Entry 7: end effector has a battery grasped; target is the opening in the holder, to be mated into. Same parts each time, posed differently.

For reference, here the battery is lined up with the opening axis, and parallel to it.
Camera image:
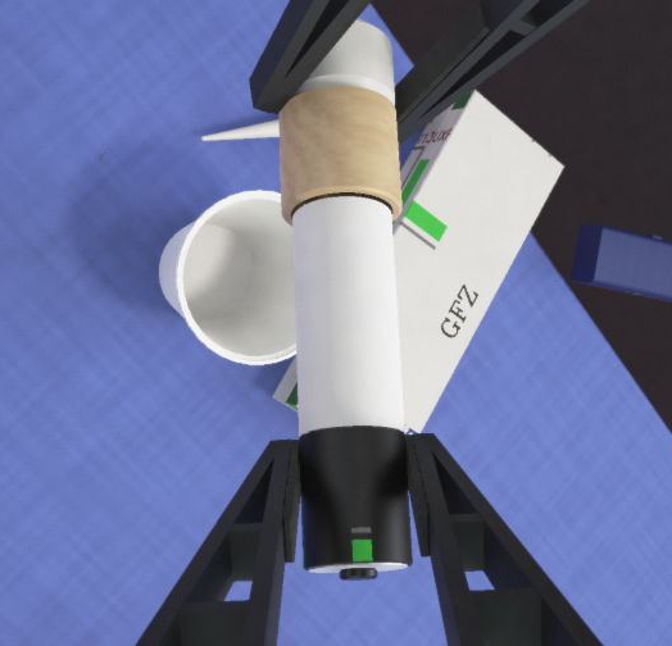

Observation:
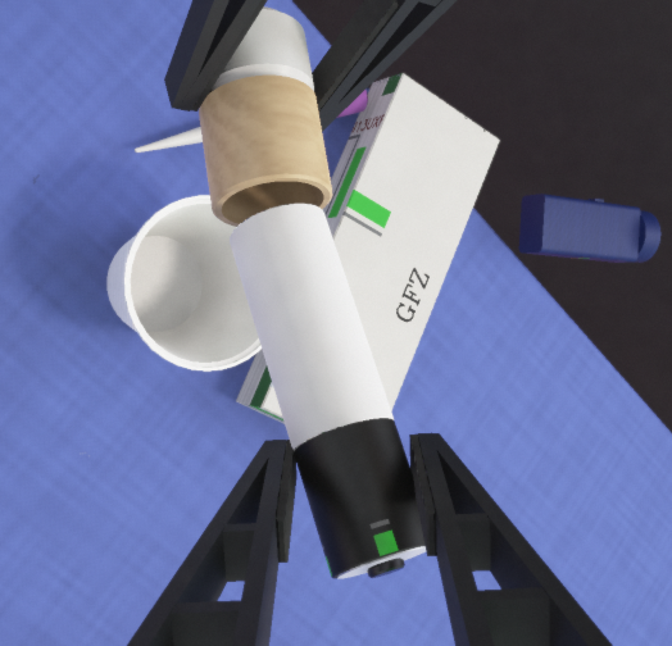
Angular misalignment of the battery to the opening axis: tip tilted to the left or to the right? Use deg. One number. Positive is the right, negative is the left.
-8

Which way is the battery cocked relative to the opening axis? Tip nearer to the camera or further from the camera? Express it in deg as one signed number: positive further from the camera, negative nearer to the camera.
1
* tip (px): (276, 226)
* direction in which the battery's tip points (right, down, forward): [-0.30, -0.90, 0.31]
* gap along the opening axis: 2.6 mm

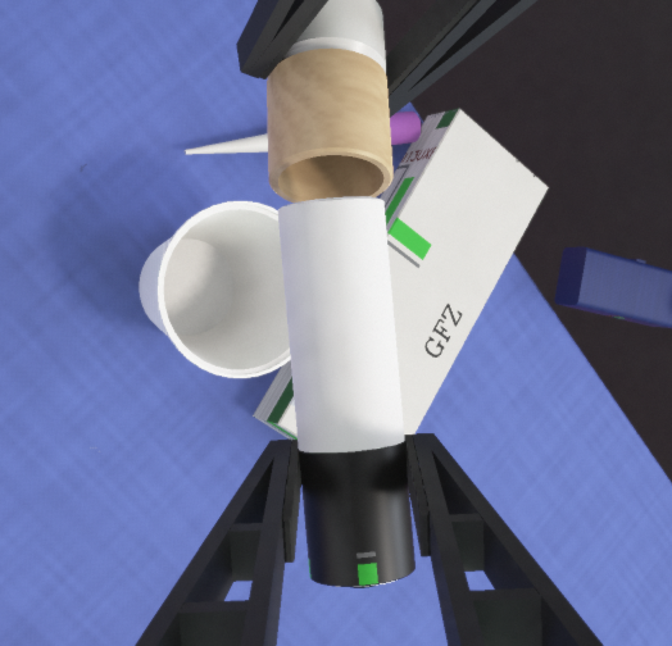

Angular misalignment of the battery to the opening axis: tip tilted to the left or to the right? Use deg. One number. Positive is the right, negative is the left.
-3

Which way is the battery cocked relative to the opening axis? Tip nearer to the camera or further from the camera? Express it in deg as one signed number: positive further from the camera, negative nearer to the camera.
-20
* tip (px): (330, 203)
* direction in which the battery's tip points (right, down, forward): [-0.09, -1.00, 0.00]
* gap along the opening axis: 5.6 mm
